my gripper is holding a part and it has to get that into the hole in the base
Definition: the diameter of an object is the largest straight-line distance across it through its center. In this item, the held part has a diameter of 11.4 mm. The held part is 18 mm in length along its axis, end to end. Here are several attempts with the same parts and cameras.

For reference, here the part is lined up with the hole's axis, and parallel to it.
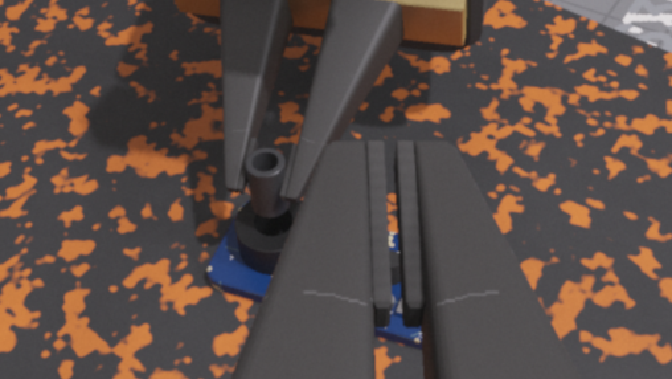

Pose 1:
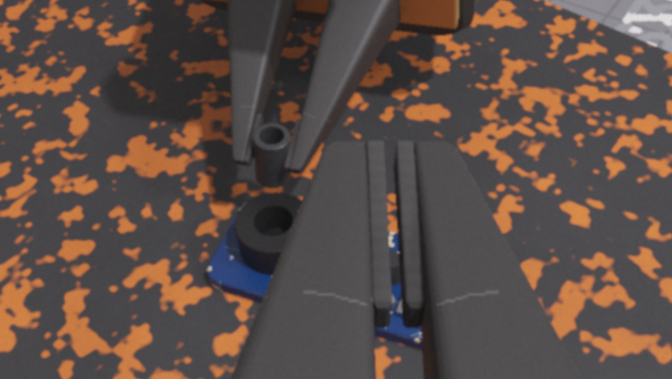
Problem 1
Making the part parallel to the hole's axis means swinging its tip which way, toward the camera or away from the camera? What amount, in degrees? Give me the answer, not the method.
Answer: Toward, 1 degree
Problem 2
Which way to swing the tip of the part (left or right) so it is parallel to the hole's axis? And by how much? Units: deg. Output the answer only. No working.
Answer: Right, 4 degrees

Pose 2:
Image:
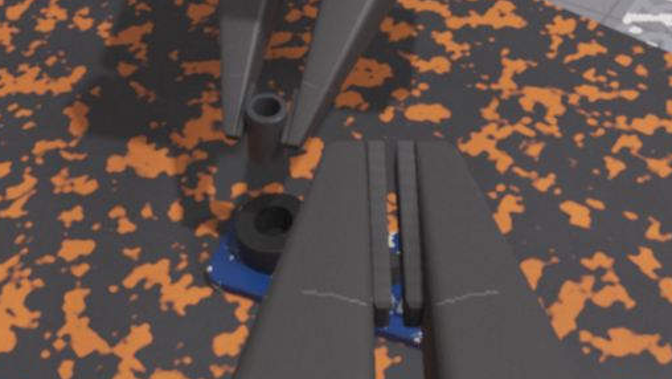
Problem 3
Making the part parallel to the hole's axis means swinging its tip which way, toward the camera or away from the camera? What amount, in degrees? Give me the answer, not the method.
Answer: Toward, 2 degrees
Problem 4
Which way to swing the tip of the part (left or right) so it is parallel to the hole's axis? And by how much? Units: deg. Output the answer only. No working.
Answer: Right, 5 degrees

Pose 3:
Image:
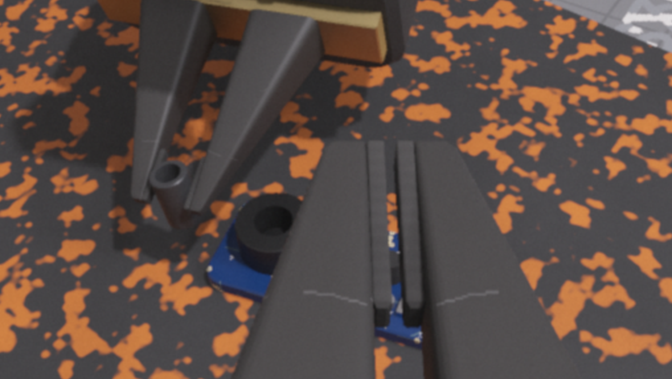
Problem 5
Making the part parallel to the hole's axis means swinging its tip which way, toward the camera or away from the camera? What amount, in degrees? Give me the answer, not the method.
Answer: Away, 4 degrees
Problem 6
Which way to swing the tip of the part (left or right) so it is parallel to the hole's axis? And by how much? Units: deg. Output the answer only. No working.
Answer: Left, 7 degrees

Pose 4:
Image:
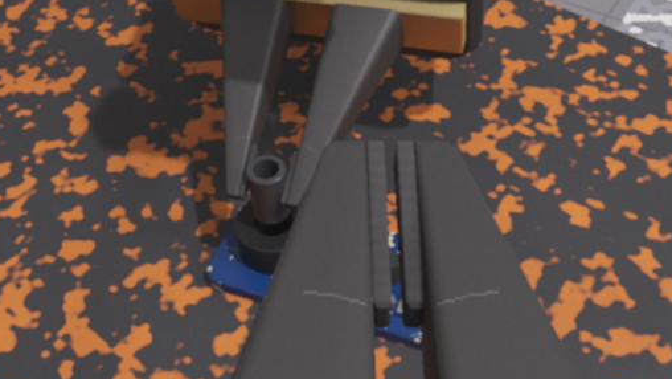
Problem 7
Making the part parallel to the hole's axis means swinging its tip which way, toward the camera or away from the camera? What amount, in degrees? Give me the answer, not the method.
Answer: 0 degrees
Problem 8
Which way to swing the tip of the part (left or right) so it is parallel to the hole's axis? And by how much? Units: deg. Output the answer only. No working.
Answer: 0 degrees

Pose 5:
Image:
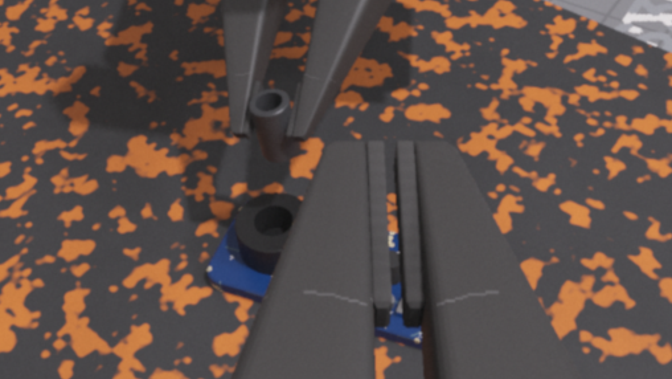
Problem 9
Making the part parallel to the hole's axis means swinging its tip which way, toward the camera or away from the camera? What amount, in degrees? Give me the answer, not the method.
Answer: Away, 3 degrees
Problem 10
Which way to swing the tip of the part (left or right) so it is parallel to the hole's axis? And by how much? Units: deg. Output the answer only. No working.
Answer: Left, 6 degrees

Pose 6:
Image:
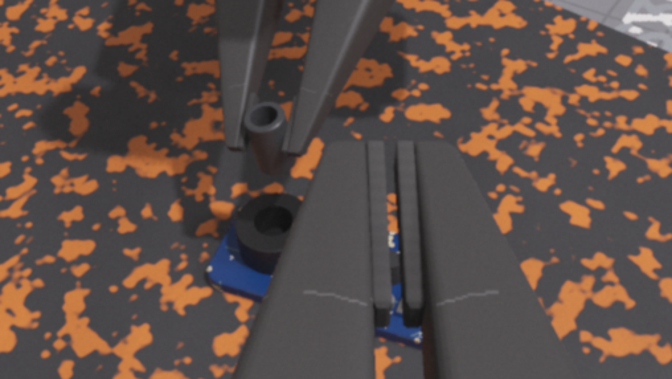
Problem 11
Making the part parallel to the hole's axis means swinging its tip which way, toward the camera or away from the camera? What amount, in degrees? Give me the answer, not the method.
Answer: Toward, 1 degree
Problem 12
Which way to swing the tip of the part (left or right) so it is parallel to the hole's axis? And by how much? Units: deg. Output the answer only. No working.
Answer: Left, 7 degrees
